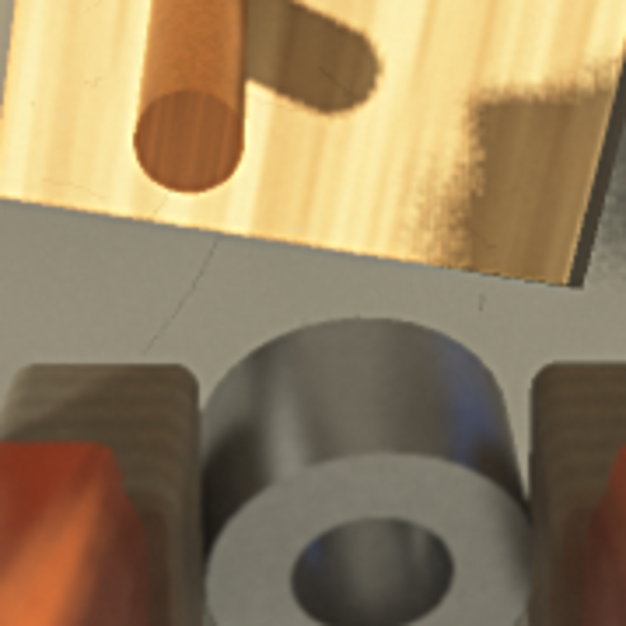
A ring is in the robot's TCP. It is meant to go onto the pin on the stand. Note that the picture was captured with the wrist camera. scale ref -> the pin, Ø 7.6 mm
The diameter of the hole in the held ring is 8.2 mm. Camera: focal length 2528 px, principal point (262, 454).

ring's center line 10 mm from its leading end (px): (371, 568)
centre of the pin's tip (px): (189, 142)
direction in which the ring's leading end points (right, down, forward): [-0.07, -0.67, 0.74]

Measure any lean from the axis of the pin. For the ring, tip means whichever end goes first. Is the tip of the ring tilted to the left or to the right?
The tip is tilted to the left.

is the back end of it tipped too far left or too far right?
right
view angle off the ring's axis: 42°
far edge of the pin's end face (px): (189, 193)
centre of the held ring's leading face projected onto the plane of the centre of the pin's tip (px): (334, 126)

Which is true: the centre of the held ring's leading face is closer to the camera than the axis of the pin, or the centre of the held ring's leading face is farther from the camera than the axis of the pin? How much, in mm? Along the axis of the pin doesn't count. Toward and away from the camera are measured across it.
closer, 1.3 mm

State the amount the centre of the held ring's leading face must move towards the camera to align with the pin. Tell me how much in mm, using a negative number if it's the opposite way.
-1.3
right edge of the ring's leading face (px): (507, 429)
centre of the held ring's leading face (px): (351, 435)

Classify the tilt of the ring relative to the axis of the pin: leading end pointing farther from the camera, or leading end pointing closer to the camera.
closer
